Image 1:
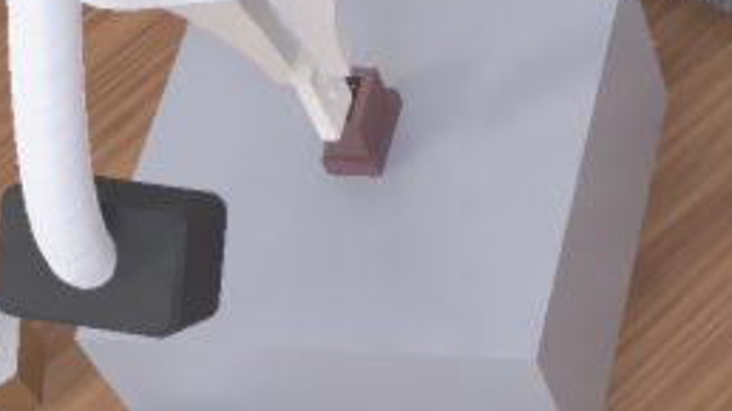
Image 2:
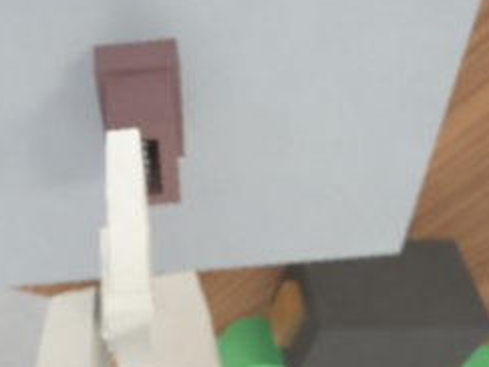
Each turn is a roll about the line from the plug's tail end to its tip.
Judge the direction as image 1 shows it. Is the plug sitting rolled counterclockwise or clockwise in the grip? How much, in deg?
clockwise, 11°

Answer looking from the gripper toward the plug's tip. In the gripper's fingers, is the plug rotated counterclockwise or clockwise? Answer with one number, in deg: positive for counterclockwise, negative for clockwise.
-11

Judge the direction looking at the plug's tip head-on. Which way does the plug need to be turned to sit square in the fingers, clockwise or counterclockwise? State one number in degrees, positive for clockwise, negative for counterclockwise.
11

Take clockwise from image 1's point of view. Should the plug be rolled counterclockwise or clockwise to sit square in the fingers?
counterclockwise
